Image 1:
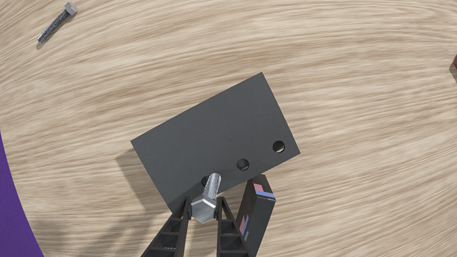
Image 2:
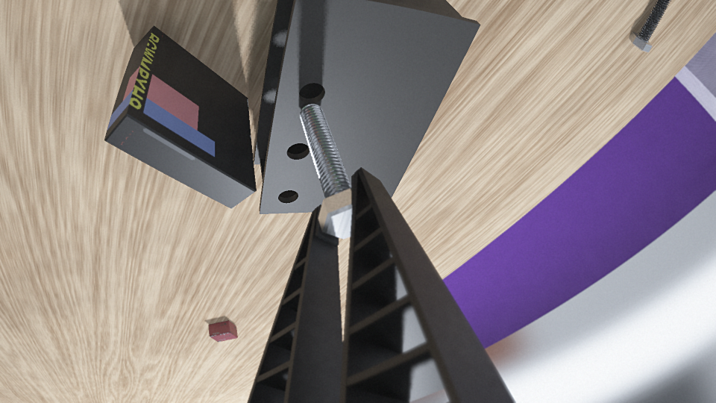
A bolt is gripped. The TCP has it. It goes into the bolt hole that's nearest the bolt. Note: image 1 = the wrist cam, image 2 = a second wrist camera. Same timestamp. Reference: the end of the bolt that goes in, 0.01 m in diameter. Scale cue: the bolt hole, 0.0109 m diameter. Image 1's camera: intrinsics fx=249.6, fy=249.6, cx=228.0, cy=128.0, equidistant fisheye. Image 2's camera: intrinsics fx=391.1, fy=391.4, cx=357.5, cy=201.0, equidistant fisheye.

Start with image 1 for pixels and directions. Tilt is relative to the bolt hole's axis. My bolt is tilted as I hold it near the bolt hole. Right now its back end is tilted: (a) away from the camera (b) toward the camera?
a

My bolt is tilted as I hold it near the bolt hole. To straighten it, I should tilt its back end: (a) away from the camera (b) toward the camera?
b

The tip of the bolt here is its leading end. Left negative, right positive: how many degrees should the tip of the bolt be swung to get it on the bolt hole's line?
-4°

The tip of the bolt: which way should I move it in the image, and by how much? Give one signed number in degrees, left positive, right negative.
4°

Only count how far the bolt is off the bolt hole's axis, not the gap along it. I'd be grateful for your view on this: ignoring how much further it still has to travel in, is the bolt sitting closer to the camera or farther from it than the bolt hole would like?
closer

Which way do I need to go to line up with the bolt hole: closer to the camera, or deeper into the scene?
Deeper into the scene.

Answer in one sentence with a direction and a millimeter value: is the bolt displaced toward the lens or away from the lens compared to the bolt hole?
It is displaced 5.7 mm toward the lens.

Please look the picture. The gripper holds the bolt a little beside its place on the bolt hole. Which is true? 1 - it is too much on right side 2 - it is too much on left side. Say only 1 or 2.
1

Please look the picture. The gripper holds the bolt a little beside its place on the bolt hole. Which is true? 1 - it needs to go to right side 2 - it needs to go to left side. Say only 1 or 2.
2

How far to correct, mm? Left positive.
6.0 mm
